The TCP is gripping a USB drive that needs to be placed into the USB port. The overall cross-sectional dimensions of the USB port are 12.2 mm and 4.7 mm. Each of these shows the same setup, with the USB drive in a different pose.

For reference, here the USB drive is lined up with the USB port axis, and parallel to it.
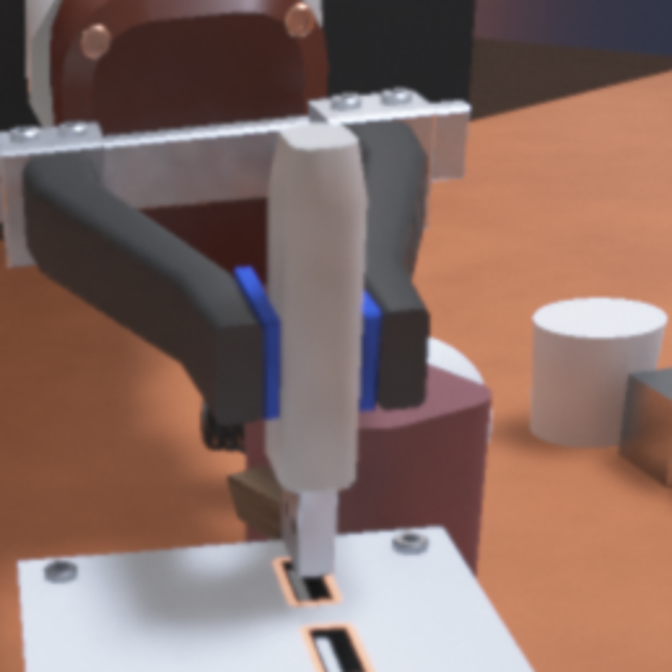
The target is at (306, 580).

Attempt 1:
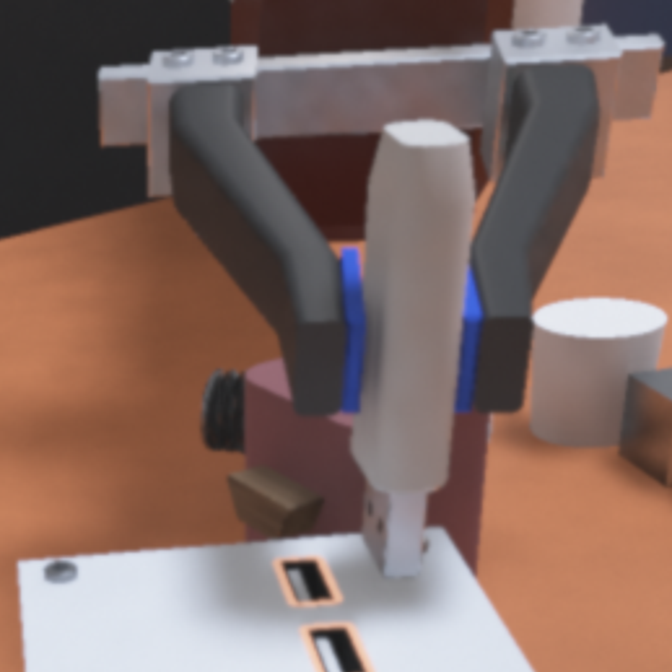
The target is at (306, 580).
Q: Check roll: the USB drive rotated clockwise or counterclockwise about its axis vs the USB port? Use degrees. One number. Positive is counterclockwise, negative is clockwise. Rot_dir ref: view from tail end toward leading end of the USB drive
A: 1
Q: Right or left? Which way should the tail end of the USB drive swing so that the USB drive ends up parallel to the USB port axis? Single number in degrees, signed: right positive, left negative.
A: -1

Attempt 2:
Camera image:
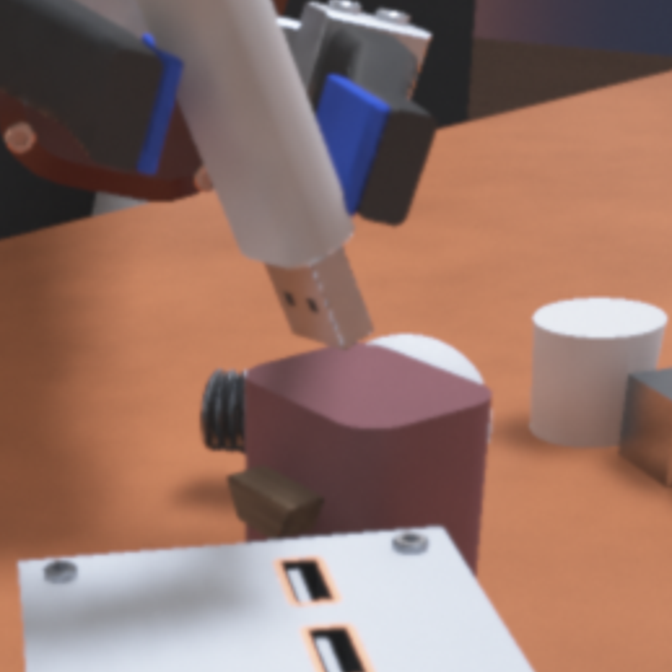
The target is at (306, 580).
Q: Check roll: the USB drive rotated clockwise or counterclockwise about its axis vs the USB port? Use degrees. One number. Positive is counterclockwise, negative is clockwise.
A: 21
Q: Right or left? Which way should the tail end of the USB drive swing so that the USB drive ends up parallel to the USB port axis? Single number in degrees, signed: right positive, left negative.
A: 21

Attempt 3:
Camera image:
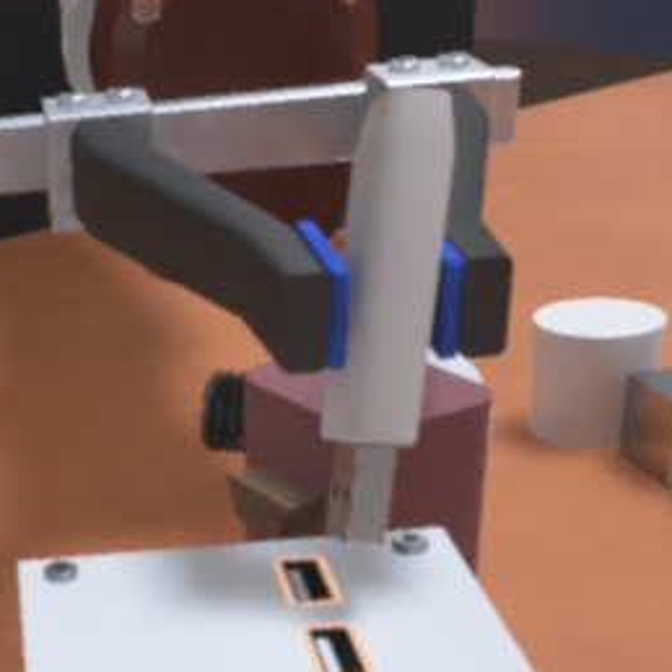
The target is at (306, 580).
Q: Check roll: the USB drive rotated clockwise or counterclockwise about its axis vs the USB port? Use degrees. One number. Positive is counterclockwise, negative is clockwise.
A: 0
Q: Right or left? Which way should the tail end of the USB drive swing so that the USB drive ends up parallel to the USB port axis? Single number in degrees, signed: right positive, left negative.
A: -5
